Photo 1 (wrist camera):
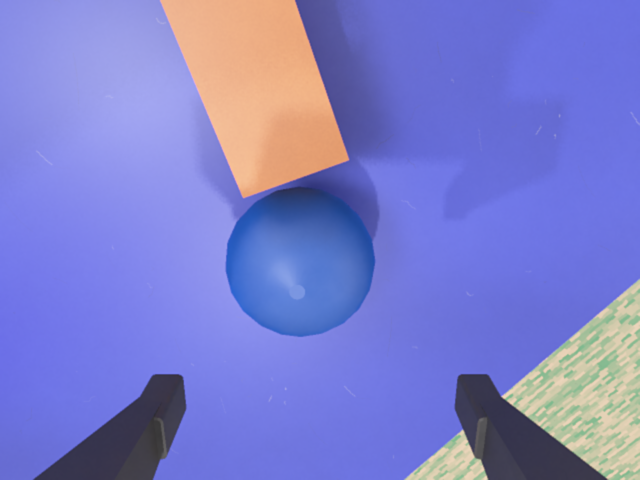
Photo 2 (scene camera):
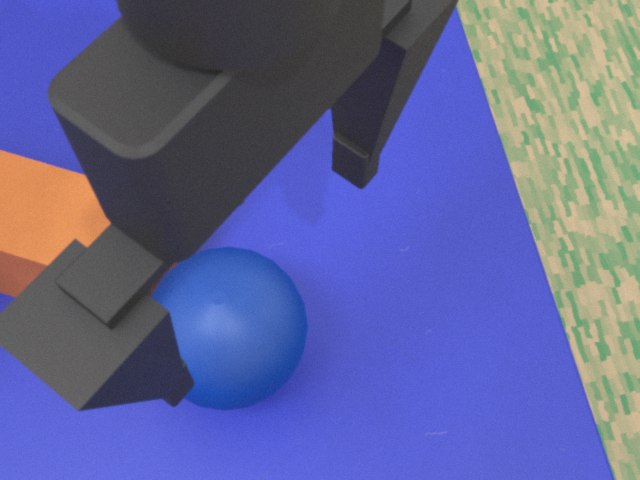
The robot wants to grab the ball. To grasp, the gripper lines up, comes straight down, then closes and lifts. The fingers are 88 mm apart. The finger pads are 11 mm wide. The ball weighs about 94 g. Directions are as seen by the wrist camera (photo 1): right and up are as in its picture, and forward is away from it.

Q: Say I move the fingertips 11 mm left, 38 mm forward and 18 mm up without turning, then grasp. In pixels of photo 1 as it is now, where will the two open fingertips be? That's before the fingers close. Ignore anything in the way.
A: (184, 316) and (401, 316)

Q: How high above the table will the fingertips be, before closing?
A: 62 mm

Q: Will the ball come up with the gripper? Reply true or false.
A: false
